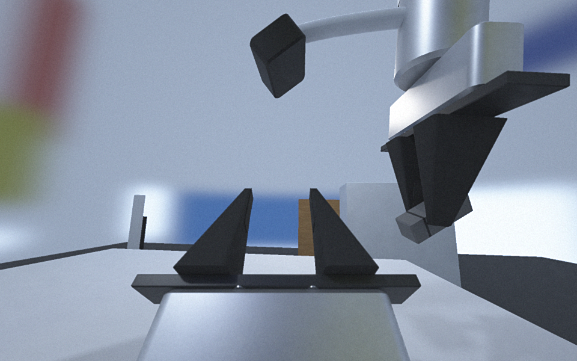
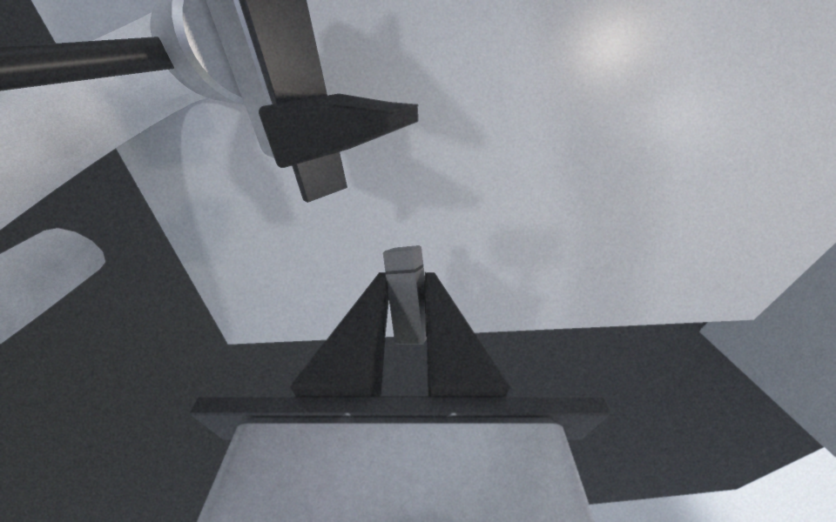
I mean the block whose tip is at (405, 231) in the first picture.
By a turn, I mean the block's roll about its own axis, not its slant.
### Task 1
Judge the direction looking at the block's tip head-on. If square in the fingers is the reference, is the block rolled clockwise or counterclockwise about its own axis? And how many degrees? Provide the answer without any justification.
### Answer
clockwise, 17 degrees
